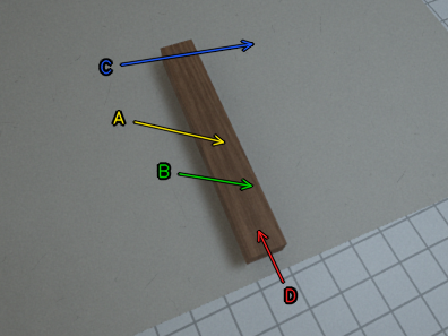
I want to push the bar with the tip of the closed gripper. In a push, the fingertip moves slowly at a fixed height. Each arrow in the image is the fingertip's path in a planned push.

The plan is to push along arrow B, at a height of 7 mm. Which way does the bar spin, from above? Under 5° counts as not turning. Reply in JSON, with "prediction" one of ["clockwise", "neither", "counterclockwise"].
{"prediction": "counterclockwise"}
